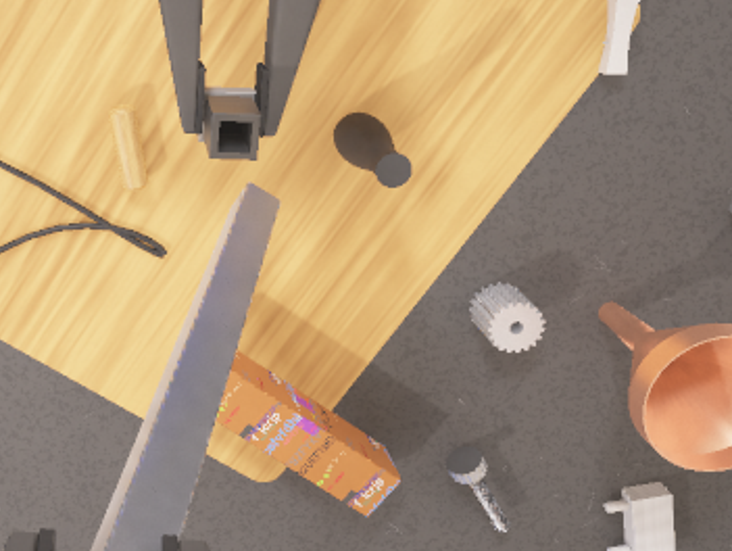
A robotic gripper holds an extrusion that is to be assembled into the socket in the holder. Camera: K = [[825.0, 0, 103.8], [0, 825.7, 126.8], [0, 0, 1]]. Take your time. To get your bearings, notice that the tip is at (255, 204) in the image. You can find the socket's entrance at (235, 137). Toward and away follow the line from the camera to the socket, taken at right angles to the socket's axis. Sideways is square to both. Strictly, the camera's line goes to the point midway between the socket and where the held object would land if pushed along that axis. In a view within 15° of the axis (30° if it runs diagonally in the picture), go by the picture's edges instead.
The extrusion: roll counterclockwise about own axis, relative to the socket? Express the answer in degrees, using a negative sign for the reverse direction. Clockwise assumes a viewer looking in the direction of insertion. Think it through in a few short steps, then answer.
Across its tip, its midline runs from (239, 194) to (272, 214)
Matched to the socket, that would run from (236, 201) to (274, 207)
So it's rolled about 26° clockwise
=> -26
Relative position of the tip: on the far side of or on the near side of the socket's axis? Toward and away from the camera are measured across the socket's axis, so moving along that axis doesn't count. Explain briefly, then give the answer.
Tip at (255, 204), socket at (235, 137)
Gap along the axis ≈ 45.4 mm
Pushed straight in, it lands at (234, 148)
Its miss has a component of 10.5 px to the far side
Scale that way ≈ 2.98 px/mm
Offset = 10.5 / 2.98 = 3.5 mm
=> far side
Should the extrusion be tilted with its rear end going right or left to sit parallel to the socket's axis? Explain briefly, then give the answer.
Tip at (255, 204)
50 mm back along its center line: (217, 312)
If it were straight, that would be at (291, 299)
The difference has a component of 74.4 px left
At about 4.78 px/mm, that's 74.4 / 4.78 = 15.6 mm
Its rear end leans asin(15.6 / 50) = 18° that way, so its tip points right
=> right
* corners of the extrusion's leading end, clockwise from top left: (248, 180), (281, 201), (262, 228), (230, 208)
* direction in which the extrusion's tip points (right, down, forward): [0.32, -0.37, 0.87]
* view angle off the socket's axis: 20°
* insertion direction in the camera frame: [0.02, -0.30, 0.95]
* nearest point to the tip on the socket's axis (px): (256, 191)
